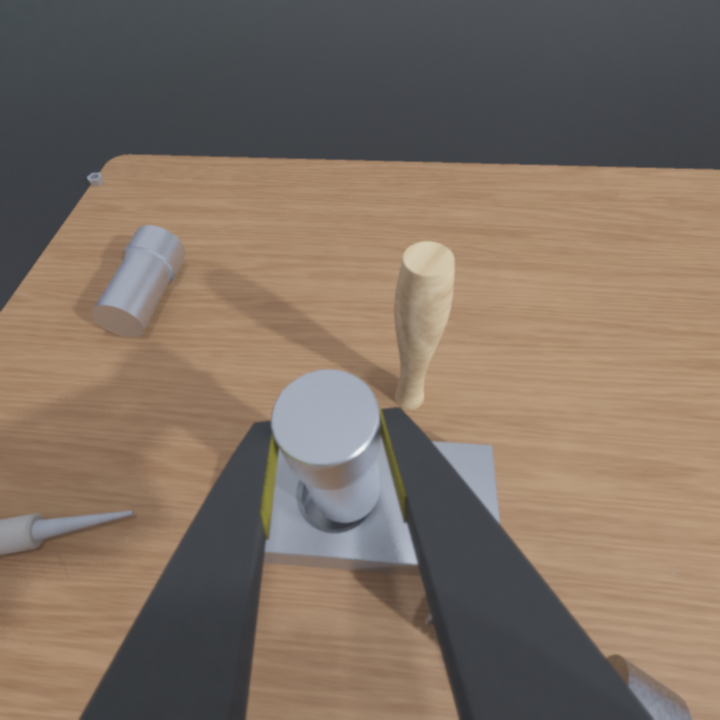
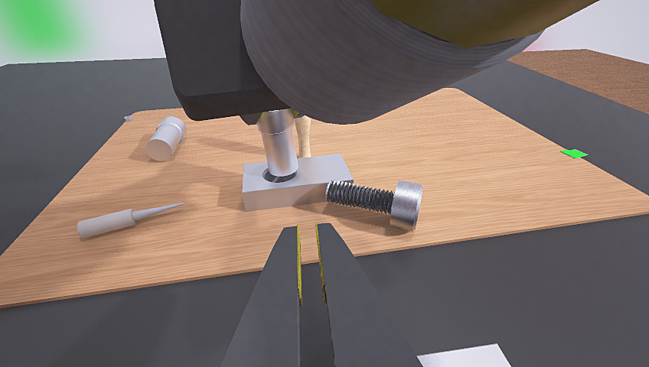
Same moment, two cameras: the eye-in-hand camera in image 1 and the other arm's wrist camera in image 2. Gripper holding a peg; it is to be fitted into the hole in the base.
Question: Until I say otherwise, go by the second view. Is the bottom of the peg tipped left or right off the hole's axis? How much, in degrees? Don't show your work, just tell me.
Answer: right, 3°
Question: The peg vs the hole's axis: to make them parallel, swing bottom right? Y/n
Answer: no
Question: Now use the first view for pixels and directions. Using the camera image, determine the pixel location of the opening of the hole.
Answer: [335, 492]
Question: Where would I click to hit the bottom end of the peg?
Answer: [345, 487]
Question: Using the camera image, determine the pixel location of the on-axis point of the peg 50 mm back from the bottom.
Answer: [329, 431]
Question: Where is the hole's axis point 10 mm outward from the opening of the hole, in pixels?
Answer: [334, 483]
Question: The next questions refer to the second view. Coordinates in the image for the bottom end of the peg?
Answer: [283, 168]
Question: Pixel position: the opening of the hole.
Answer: [279, 173]
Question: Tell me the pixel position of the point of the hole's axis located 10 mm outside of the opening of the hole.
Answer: [278, 163]
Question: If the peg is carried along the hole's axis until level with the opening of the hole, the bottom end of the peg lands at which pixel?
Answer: [283, 172]
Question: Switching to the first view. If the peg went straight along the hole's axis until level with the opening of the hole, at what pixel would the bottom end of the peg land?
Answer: [346, 491]
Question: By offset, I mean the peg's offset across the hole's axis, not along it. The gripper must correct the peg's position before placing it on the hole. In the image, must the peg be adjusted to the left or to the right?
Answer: To the left
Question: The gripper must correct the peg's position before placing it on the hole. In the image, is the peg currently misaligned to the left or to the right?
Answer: To the right
